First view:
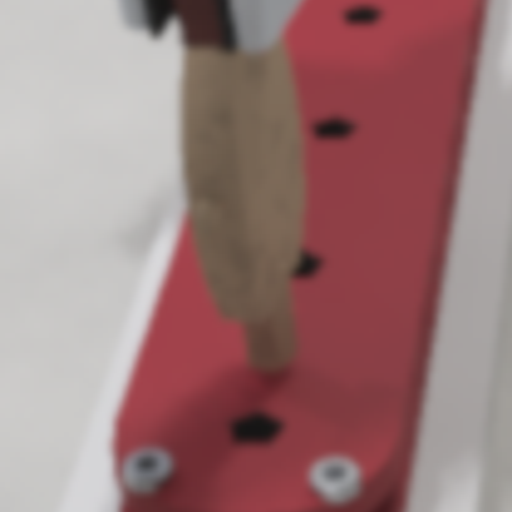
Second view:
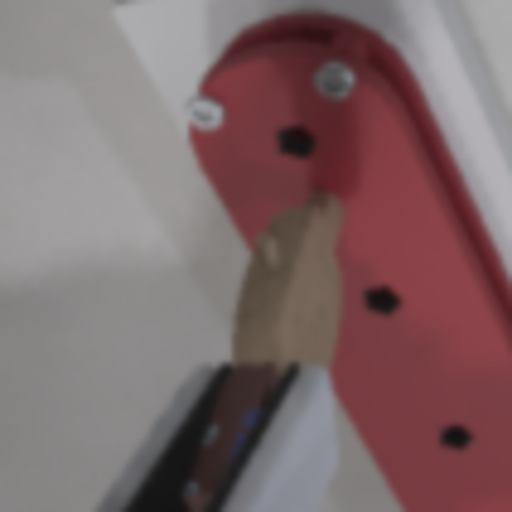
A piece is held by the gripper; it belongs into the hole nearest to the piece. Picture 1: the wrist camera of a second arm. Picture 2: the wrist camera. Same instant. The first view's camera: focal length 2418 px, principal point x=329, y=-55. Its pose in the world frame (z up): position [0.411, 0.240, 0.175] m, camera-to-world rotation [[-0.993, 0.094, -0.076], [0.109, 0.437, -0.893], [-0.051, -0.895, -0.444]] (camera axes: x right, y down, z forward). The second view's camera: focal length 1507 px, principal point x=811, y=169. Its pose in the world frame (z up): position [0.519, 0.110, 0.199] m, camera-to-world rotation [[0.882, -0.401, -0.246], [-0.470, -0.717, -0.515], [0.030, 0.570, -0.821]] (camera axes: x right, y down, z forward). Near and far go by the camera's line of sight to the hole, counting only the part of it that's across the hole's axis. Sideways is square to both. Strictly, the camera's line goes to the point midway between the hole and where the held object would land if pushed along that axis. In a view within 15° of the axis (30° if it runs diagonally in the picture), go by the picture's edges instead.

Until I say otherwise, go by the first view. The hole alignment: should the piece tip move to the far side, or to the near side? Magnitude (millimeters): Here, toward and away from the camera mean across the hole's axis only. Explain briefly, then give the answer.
The first view: tip at x=271, y=356, hole at x=256, y=429
The second view: tip at x=324, y=206, hole at x=296, y=142
Let g be the gap along the axis, d the offset away from the first view's camera, and s the offset to the right in the first view
s ≈ 2.2 mm
In the first view it looks 7.4 mm out along the axis: 0.79 g + 0.61 d = 7.4
In the second view it looks 7.2 mm across the axis (right is positive): 0.82 d - 0.57 s = 7.2
Solving: g = 1.4 mm, d = 10.3 mm
Final answer: Near side, 10.3 mm
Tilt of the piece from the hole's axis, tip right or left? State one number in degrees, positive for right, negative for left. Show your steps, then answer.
Tip at x=271, y=356
30 mm back along its center line: x=237, y=111
If it were straight, that would be at x=253, y=112
The difference has a component of 15.5 px left
At about 9.84 px/mm, that's 15.5 / 9.84 = 1.6 mm
Its rear end leans asin(1.6 / 30) = 3° that way, so its tip points right
Final answer: 3
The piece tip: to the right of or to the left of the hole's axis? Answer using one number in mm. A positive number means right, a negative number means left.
2.2
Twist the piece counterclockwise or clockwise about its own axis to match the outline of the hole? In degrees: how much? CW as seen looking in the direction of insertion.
Can't tell exactly from this view: somewhere between 4° counterclockwise and 34° counterclockwise. A closer look or another angle would help.
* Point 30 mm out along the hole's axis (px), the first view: x=236, y=179
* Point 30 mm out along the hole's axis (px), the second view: x=235, y=275
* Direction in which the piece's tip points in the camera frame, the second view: [-0.08, -0.56, 0.82]
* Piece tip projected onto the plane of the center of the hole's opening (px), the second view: x=326, y=199
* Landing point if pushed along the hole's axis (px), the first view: x=272, y=368
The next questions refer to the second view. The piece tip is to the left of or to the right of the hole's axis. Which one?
Right
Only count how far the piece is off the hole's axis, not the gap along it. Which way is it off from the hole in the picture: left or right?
Right
